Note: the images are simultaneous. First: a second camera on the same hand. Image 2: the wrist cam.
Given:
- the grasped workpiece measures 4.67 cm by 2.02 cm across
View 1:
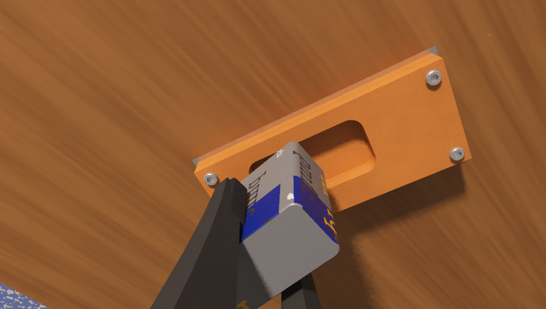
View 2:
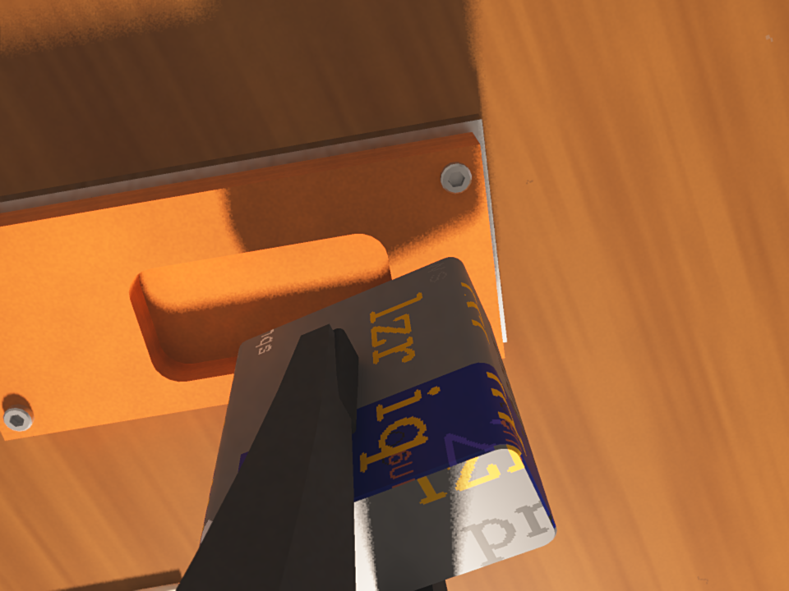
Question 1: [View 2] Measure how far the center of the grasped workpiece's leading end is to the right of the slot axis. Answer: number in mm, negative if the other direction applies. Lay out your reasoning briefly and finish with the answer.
Leading end at (365, 339), slot at (266, 310)
Gap along the axis ≈ 11.6 mm
Pushed straight in, it lands at (364, 313)
Its miss has a component of 97.7 px right
Scale that way ≈ 4.84 px/mm
Offset = 97.7 / 4.84 = 20.2 mm
Answer: 20.2

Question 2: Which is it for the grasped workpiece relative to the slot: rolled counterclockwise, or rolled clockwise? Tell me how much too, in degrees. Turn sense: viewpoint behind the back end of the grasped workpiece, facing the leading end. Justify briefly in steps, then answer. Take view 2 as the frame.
Across its leading end, its midline runs from (261, 381) to (475, 294)
Matched to the slot, that would run from (249, 358) to (482, 319)
So it's rolled about 15° counterclockwise
Answer: Counterclockwise, 15 degrees

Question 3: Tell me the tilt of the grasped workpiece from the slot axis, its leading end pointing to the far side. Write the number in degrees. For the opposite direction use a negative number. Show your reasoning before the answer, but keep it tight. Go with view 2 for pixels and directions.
If it were straight, the grasped workpiece would be seen about 28° from end-on
It's seen about 34° from end-on
Its back end leans 34 - 28 = 6° to the far side, so its leading end points to the near side
Answer: -6
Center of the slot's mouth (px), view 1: (312, 167)
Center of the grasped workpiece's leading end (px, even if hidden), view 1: (266, 190)
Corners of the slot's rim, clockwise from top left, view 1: (243, 166), (358, 115), (380, 167), (271, 212)
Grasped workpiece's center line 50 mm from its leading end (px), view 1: (255, 268)
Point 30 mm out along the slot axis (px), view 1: (319, 205)
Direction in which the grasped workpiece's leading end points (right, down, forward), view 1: [0.04, -0.35, 0.94]
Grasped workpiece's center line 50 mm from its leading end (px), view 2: (376, 540)
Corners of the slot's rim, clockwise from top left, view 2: (121, 273), (382, 229), (403, 345), (159, 386)
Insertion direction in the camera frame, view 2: [-0.05, -0.42, 0.91]
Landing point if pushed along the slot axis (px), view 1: (267, 177)
